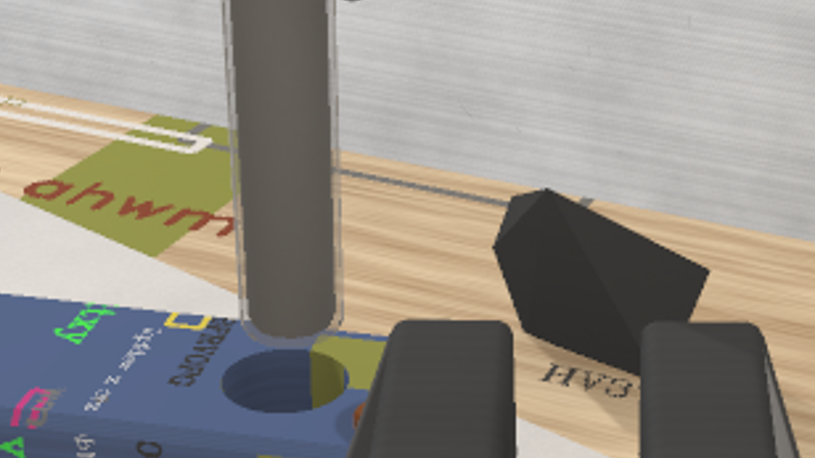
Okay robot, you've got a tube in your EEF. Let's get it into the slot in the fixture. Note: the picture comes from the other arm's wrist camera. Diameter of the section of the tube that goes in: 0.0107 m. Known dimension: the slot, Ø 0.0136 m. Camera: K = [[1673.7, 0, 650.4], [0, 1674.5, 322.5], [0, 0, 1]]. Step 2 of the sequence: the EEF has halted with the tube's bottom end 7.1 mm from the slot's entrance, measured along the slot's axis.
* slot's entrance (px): (285, 380)
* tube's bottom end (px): (292, 325)
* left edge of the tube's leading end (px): (245, 327)
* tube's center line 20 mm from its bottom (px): (285, 150)
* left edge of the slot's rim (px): (220, 383)
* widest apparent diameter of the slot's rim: 128 px
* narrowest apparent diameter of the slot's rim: 64 px
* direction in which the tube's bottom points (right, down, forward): [-0.07, 0.87, 0.48]
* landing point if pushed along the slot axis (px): (294, 383)

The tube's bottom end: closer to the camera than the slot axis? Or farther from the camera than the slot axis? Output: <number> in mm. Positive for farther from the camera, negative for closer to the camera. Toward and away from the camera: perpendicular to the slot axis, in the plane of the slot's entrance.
-0.7

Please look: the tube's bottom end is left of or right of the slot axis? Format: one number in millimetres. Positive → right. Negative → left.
1.0

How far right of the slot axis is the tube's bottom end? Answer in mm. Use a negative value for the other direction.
1.0

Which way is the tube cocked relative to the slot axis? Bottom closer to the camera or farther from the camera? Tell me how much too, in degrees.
0°
